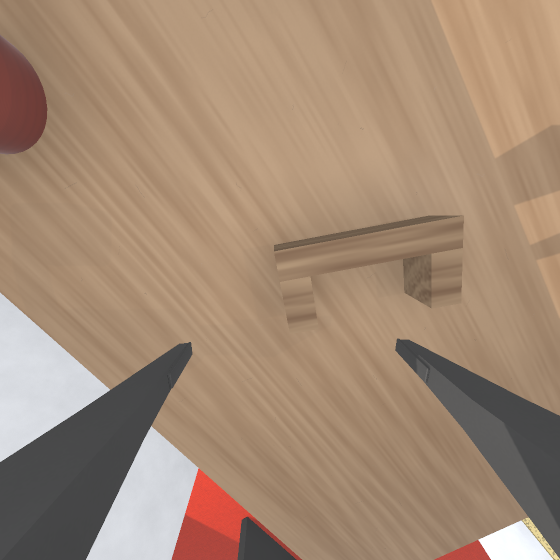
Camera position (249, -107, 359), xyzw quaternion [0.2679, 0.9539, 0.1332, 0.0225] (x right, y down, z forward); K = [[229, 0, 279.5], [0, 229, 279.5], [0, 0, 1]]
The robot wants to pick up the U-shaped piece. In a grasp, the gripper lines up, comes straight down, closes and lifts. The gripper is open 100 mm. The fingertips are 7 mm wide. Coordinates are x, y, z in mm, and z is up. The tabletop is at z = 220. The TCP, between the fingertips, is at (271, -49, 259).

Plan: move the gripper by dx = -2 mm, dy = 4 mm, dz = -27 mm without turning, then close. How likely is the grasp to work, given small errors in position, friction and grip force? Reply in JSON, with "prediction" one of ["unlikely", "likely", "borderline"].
{"prediction": "borderline"}

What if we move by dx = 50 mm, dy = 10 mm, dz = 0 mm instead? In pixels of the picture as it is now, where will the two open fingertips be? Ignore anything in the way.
(125, 408) and (316, 403)

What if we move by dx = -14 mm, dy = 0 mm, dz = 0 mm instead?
(216, 333) and (422, 330)
